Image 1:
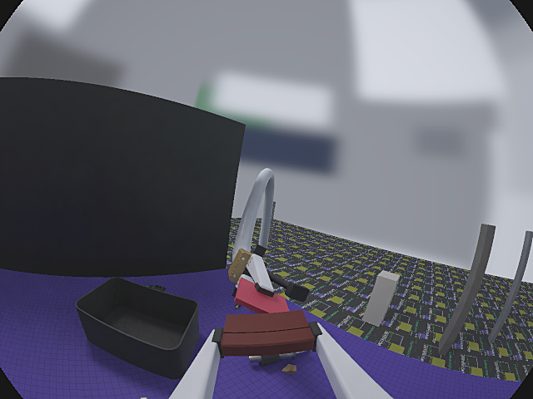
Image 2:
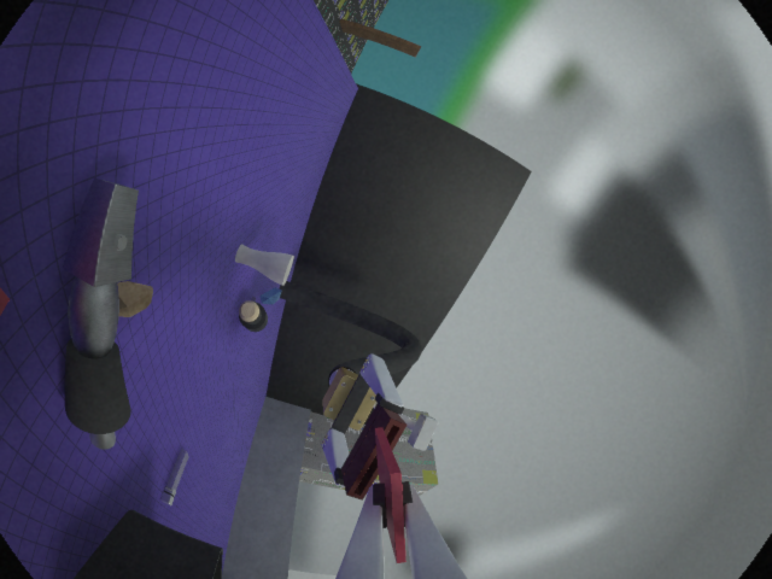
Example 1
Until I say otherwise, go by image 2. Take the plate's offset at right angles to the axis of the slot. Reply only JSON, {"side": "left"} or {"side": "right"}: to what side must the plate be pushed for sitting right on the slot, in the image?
{"side": "left"}

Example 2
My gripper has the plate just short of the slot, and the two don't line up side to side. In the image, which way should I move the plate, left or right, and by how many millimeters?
Left, 2.0 mm

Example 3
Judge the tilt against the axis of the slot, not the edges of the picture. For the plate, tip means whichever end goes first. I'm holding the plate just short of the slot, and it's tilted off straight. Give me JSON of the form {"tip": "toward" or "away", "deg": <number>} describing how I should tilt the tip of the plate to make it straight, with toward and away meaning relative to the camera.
{"tip": "toward", "deg": 4}

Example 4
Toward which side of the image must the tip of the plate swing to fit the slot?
Left

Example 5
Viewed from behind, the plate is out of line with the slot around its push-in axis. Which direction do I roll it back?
Clockwise

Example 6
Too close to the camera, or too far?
Too far.

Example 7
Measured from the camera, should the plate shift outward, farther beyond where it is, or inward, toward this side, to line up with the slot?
Inward
